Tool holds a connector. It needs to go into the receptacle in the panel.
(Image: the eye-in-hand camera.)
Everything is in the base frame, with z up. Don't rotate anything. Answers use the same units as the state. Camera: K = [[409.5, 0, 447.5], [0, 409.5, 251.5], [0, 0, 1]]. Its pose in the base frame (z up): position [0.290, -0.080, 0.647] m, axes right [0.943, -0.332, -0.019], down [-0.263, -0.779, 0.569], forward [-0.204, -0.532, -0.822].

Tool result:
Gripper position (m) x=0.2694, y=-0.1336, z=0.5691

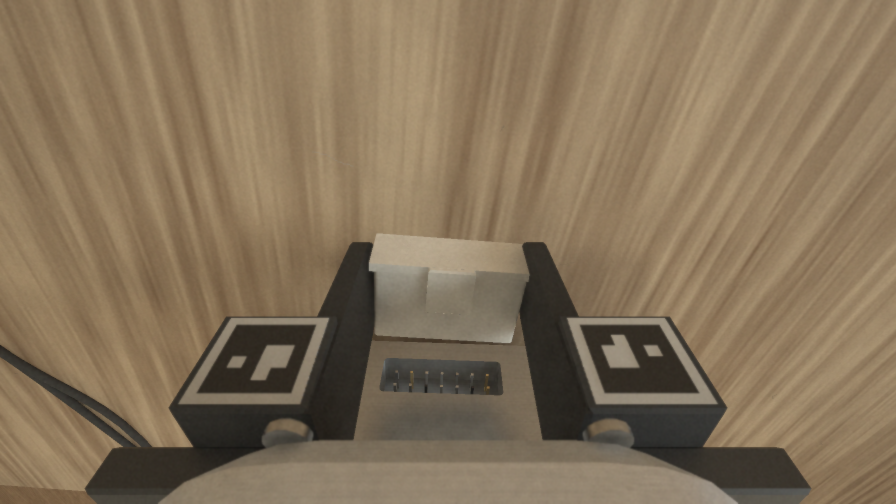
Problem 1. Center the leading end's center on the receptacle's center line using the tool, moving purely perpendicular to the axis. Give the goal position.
x=0.2694, y=-0.1336, z=0.5691
